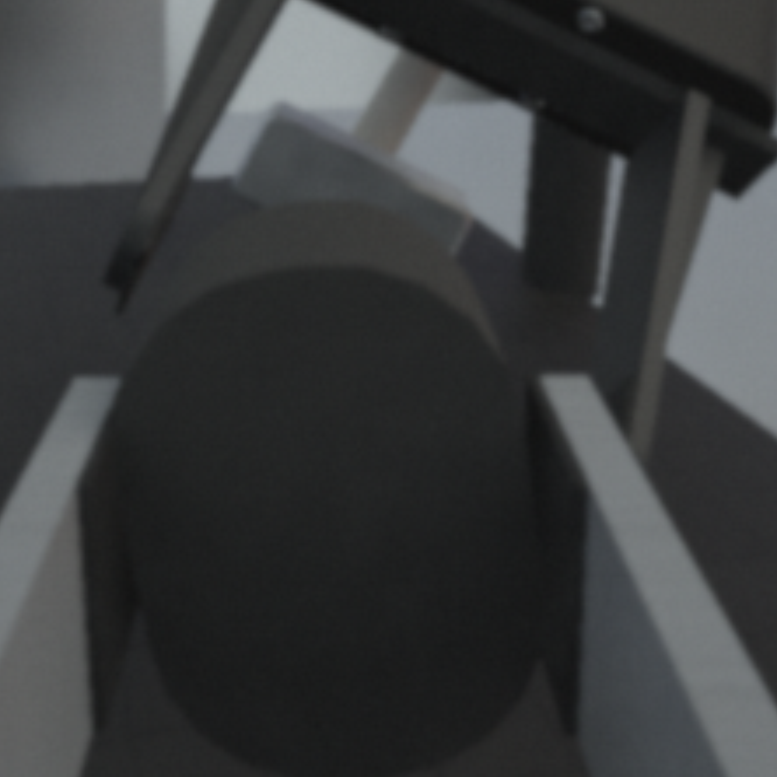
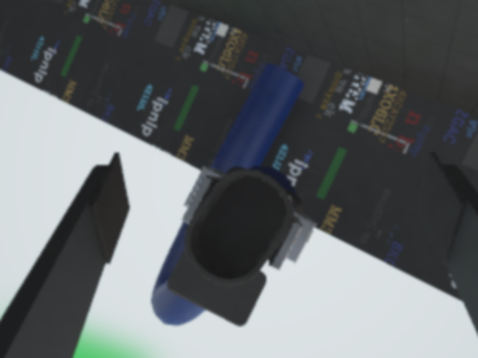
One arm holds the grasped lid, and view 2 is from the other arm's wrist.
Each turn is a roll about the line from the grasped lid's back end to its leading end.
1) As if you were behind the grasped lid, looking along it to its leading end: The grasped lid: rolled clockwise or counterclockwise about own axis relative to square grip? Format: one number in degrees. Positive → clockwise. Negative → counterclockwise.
-8
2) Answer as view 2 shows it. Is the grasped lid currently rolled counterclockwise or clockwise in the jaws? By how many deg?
Clockwise, 8°
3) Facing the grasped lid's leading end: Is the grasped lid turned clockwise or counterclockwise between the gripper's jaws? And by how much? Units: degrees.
Clockwise, 8°
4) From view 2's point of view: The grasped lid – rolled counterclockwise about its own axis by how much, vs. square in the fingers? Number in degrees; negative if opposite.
-8
